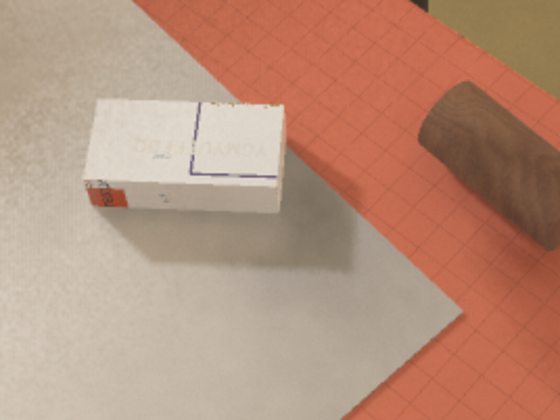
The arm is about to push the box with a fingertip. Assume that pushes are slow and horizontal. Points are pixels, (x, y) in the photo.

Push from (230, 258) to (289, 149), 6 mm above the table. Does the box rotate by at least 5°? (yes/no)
yes
